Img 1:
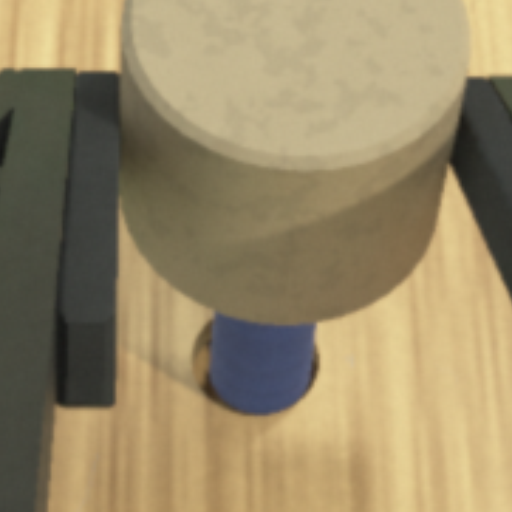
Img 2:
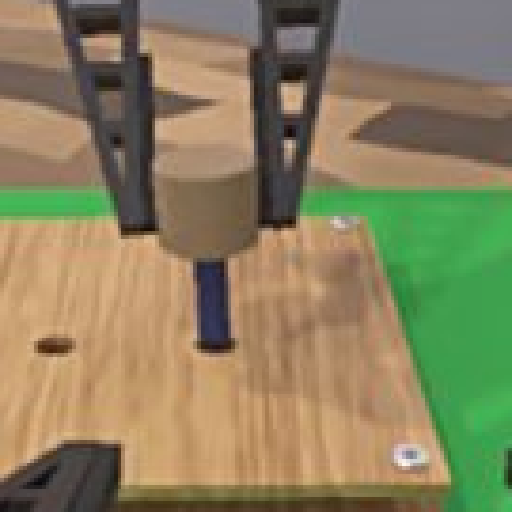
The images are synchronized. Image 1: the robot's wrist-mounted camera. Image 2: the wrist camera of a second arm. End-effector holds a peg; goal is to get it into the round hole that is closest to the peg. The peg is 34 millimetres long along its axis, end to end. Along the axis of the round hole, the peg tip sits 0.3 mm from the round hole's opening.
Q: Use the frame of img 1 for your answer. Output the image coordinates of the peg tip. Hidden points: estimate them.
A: (259, 375)
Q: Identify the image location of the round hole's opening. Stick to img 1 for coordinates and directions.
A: (255, 359)
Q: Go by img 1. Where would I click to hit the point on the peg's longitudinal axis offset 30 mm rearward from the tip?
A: (290, 76)
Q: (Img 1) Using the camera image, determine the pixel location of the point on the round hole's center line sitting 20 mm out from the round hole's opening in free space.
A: (258, 173)
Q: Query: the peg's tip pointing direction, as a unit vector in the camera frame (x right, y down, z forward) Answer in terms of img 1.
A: [-0.01, 0.65, 0.76]
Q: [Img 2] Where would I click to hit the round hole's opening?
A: (215, 344)
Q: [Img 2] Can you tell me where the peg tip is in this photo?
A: (214, 339)
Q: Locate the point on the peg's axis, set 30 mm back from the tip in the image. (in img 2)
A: (205, 184)
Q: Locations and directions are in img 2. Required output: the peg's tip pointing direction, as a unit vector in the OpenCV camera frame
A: [0.04, 0.86, 0.51]
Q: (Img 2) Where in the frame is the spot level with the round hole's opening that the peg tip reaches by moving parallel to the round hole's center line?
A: (214, 340)
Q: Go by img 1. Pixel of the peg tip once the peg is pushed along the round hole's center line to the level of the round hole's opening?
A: (259, 378)
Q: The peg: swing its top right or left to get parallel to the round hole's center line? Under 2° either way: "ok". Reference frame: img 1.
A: Left
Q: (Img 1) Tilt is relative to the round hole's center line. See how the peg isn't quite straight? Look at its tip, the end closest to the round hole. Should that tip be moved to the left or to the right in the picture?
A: Right
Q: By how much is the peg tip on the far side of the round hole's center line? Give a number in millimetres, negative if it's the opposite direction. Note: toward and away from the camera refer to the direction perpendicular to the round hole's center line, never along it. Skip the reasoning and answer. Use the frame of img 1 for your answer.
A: -1.3
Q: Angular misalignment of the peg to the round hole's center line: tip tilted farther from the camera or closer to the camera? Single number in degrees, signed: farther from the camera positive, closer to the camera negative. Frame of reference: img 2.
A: 0
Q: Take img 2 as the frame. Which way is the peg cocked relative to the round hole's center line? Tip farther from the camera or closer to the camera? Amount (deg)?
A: 0°
